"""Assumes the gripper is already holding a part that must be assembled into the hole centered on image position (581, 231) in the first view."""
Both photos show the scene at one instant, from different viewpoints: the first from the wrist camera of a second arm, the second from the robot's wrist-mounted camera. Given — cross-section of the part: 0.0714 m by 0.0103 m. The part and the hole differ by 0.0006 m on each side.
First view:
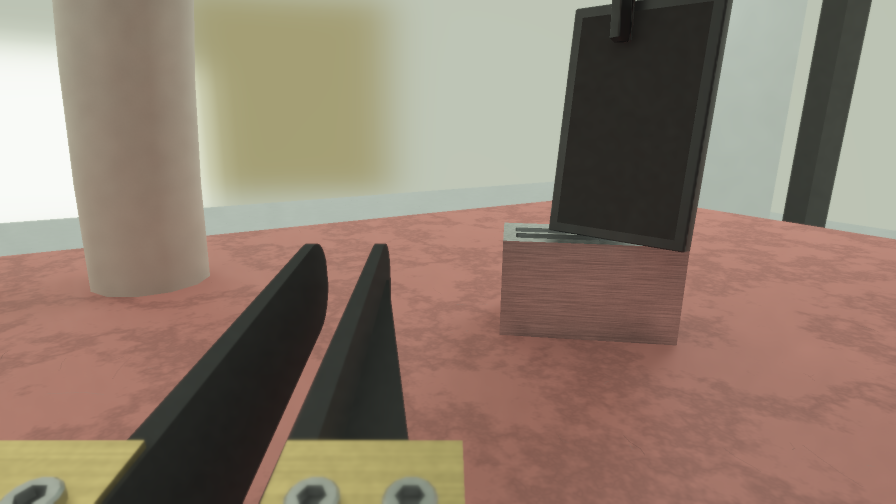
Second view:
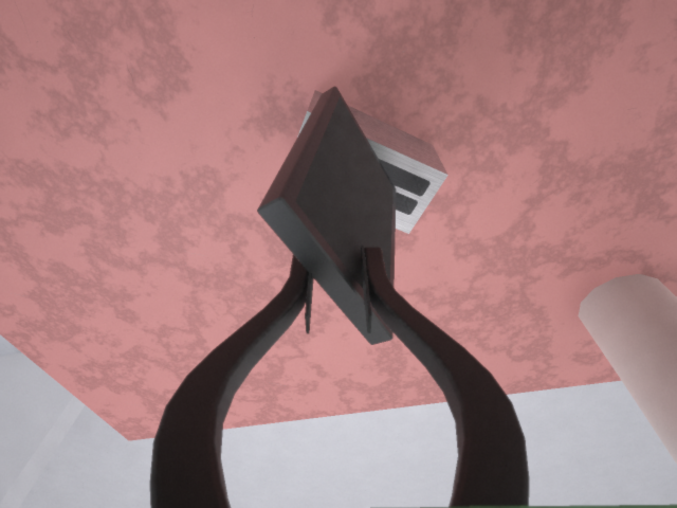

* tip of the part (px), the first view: (613, 239)
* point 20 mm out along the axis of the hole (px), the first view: (583, 196)
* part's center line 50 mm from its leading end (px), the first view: (628, 140)
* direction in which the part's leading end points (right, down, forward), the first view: [-0.09, 0.98, 0.17]
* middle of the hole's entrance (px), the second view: (364, 187)
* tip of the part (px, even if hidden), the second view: (361, 146)
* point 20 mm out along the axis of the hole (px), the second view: (364, 202)
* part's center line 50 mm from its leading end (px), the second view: (352, 189)
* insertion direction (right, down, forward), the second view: [0.03, -0.59, 0.81]
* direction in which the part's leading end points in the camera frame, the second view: [0.13, -0.64, 0.76]
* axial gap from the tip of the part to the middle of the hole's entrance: 1.4 mm
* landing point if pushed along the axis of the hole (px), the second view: (361, 145)
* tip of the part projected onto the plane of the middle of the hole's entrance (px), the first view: (613, 242)
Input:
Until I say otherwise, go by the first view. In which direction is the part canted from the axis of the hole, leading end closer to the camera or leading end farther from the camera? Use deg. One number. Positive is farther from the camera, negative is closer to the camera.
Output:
-6
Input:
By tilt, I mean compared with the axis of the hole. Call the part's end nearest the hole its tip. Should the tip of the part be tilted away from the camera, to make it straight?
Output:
Yes
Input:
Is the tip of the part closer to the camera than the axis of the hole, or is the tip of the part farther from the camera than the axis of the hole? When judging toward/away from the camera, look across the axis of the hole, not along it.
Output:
closer
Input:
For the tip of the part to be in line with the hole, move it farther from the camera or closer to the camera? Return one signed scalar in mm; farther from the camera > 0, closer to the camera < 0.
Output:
20.8
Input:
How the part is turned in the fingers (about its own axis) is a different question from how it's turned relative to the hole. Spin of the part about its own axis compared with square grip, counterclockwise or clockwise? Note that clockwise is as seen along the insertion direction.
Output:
counterclockwise
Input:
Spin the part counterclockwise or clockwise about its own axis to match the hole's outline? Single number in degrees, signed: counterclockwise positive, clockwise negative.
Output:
34
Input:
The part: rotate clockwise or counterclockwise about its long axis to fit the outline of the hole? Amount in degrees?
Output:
counterclockwise, 34°
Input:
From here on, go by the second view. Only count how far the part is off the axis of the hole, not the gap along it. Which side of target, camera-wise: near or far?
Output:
Near.
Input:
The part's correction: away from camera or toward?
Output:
Away from the camera.
